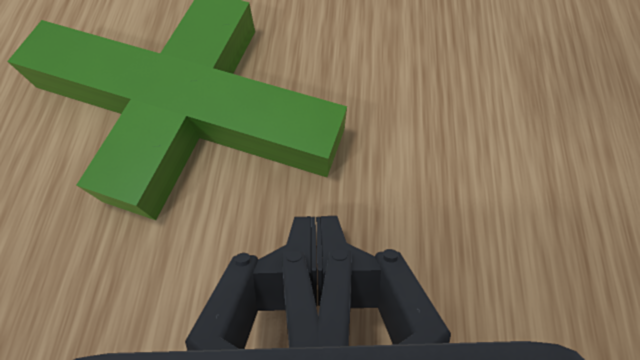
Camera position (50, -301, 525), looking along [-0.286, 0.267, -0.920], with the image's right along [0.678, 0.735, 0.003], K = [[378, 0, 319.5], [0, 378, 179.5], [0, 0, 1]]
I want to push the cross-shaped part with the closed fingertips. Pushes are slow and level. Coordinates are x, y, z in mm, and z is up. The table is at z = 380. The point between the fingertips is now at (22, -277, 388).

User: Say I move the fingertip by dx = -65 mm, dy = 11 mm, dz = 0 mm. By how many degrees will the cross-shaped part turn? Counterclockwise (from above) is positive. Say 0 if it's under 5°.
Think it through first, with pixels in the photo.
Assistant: The push goes from (316, 233) to (232, 106).
In the photo, it goes mostly up.
The center of mass is at (180, 96).
The push's line passes right of the center of mass.
Pushing up, right of the center of mass, turns it counterclockwise.
Answer: 11
